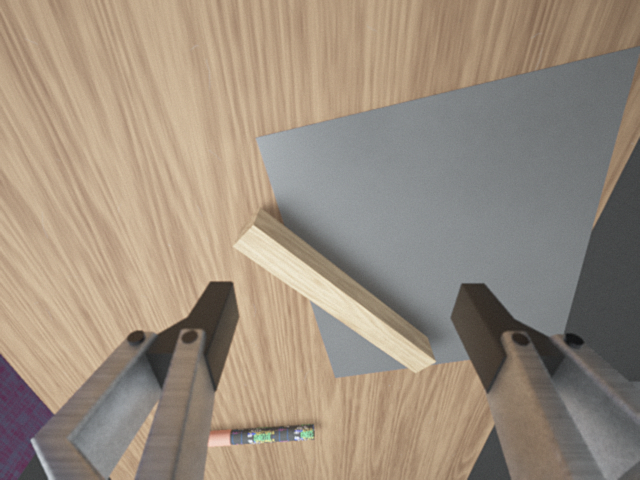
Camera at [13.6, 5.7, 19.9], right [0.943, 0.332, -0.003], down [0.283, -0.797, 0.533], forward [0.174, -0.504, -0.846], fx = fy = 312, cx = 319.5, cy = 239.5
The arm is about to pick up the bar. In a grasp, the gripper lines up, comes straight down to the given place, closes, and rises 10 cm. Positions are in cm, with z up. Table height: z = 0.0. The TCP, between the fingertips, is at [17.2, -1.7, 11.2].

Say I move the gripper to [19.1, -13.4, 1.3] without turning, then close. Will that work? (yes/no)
no

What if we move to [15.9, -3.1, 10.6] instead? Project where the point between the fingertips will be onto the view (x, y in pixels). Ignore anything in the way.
[302, 307]

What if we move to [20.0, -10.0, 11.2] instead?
[335, 425]
